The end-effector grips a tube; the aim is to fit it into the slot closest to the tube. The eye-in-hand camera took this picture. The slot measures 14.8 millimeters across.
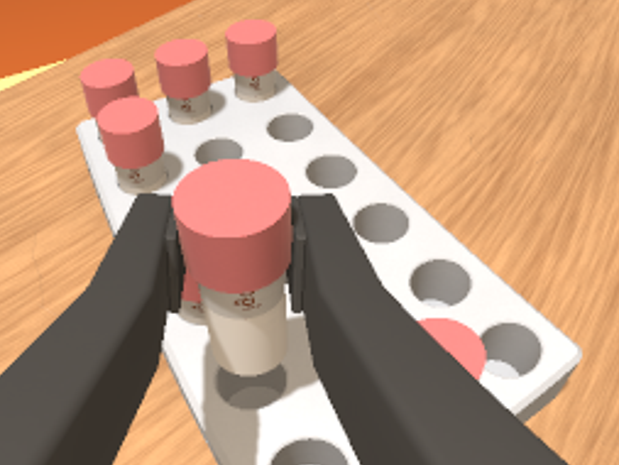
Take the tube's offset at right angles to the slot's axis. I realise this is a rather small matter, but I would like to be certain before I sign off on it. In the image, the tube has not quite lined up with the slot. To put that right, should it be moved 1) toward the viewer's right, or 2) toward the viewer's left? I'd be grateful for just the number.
2

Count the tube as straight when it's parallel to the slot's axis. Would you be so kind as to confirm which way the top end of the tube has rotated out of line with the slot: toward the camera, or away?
Away
